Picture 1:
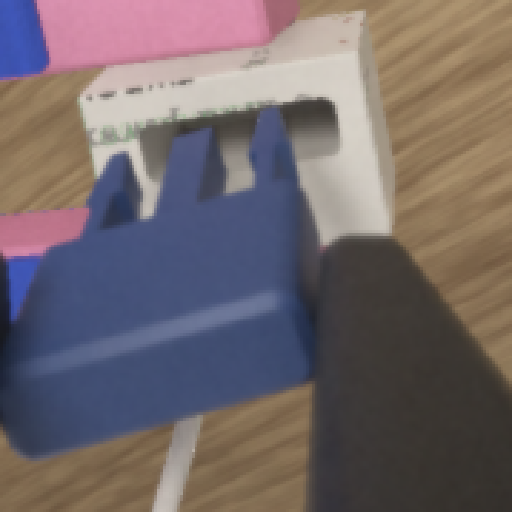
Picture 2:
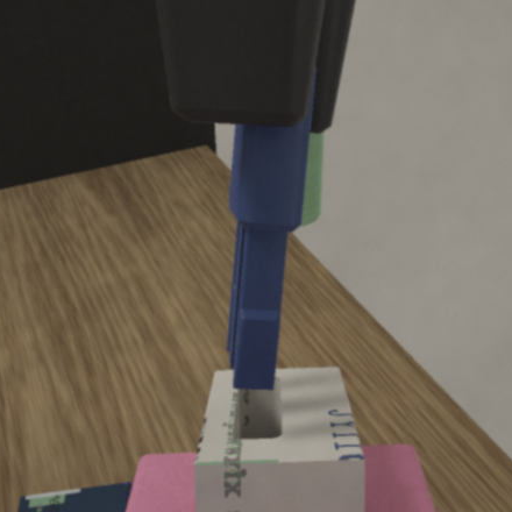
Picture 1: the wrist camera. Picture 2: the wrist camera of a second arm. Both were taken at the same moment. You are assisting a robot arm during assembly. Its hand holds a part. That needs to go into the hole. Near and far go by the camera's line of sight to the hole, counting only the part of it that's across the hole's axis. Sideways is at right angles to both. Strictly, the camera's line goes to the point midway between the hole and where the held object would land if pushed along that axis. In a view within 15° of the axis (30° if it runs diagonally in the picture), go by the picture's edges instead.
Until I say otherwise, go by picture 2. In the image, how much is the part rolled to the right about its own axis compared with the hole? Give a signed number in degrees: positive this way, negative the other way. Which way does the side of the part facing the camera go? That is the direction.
7

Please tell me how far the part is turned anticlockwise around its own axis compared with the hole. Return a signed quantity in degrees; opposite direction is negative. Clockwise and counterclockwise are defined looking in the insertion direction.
7

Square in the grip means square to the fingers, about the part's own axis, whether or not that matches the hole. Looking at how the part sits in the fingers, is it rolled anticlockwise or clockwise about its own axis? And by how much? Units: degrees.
17° anticlockwise

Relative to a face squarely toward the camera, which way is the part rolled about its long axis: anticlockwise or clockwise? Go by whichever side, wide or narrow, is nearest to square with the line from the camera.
Anticlockwise

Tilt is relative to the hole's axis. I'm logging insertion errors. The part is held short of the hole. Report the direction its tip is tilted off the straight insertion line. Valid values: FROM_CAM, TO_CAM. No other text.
TO_CAM

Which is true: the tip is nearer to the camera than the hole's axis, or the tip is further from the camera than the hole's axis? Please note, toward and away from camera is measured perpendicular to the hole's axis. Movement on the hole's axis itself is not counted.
Nearer

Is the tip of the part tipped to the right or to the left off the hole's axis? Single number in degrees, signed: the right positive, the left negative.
-6

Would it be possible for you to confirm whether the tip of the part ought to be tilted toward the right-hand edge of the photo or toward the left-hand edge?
It ought to be tilted toward the right-hand edge.
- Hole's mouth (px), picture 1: [239, 140]
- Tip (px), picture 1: [201, 153]
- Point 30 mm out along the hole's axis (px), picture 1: [197, 237]
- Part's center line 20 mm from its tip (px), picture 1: [183, 237]
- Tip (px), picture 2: [248, 367]
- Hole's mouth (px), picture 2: [258, 404]
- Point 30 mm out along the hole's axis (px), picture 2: [254, 214]
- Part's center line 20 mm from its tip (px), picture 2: [259, 235]
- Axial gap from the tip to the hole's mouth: 7.3 mm
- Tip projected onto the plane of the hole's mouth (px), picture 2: [249, 412]
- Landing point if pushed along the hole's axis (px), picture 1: [211, 133]

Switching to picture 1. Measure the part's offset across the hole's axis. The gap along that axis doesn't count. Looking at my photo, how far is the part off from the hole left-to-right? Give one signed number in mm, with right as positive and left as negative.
-3.3 mm
